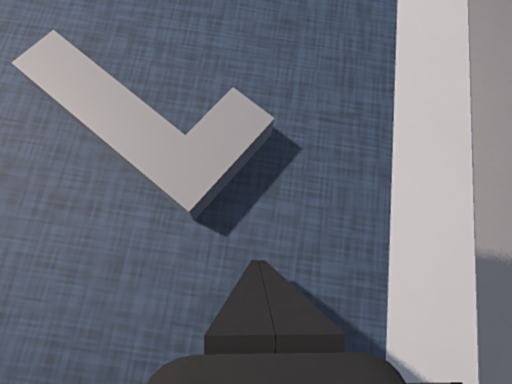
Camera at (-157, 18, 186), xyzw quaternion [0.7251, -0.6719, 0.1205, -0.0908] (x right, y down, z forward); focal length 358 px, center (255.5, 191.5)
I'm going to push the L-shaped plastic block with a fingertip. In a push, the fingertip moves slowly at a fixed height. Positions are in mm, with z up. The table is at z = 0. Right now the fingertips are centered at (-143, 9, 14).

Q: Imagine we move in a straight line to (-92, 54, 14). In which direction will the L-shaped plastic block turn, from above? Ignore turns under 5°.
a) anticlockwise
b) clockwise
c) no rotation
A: c

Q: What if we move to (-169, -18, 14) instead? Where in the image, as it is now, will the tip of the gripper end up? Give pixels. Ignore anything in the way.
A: (312, 334)

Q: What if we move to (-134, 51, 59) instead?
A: (149, 226)

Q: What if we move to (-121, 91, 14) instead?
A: (90, 213)
